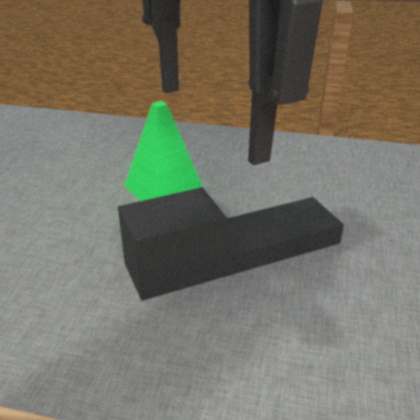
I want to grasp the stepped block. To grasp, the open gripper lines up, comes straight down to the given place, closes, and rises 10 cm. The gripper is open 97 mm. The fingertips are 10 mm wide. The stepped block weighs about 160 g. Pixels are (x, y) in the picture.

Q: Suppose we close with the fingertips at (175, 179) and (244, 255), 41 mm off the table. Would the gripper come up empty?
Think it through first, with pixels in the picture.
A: Way in: clear.
The fingers overlap it by 8 mm from their tips.
Width at the pads: 39 mm
Once gripped, the pads press on it head-on.
Weight: about 160 g
Center of mass: (210, 239), 3 mm horizontally from the middle of where it's gripped
The pads can hold that.
Answer: No
